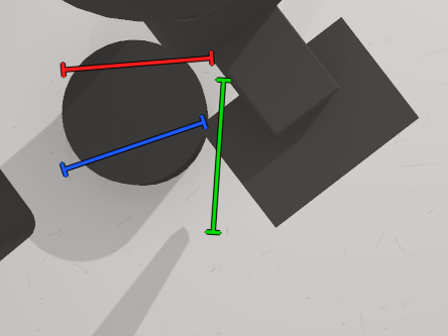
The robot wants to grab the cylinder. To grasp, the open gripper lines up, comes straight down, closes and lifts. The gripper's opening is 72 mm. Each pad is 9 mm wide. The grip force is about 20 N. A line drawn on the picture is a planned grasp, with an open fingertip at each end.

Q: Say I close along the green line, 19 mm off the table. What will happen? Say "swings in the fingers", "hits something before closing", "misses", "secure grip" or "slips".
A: misses
